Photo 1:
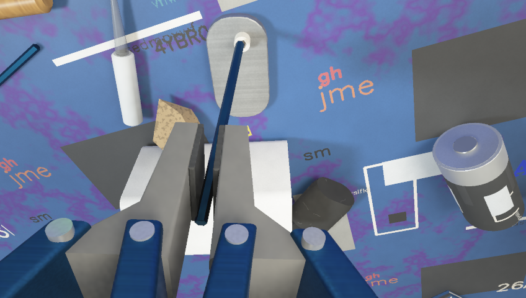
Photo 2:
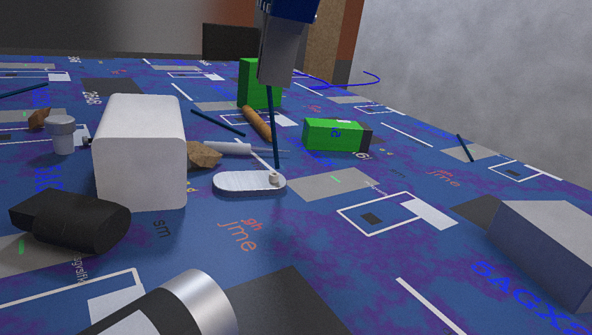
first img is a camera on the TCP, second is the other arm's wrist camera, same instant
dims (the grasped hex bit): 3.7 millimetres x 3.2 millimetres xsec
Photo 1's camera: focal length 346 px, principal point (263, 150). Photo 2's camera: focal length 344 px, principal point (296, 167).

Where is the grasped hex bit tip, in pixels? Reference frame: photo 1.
(240, 43)
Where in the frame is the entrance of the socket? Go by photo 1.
(241, 44)
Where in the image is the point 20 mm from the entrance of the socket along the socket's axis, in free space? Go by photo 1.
(239, 65)
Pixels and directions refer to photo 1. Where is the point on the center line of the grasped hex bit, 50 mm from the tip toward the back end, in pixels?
(221, 130)
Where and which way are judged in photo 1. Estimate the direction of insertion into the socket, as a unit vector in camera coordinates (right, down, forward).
[0.00, -0.65, 0.76]
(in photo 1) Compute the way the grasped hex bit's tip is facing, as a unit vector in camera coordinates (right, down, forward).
[0.09, -0.78, 0.62]
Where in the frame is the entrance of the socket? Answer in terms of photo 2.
(274, 173)
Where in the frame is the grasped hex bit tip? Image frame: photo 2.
(277, 168)
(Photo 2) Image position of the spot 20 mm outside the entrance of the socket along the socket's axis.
(277, 148)
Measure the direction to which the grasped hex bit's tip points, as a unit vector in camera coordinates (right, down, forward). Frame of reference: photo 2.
[0.07, 0.91, 0.41]
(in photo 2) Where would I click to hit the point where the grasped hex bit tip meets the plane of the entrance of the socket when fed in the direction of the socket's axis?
(276, 173)
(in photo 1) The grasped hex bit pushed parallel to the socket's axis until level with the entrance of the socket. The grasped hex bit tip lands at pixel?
(240, 39)
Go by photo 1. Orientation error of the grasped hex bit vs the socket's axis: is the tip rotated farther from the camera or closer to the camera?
Closer
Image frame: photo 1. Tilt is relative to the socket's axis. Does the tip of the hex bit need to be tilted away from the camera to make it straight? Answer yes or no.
yes
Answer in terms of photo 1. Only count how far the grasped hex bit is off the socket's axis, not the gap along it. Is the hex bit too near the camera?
Yes
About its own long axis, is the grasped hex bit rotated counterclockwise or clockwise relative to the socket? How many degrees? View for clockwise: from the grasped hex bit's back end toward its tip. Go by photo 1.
Can't tell exactly from this view: somewhere between 24.0° clockwise and 6.0° counterclockwise. I'd look again from closer, or from another side.
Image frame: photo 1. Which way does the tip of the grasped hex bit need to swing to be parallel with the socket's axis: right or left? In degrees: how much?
Left, 3.1°
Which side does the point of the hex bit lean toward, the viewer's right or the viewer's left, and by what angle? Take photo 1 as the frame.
The viewer's right, 3.1°
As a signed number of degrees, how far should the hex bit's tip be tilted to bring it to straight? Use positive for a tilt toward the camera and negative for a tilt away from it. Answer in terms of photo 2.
-1.6°
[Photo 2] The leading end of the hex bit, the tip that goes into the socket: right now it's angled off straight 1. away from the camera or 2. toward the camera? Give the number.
2
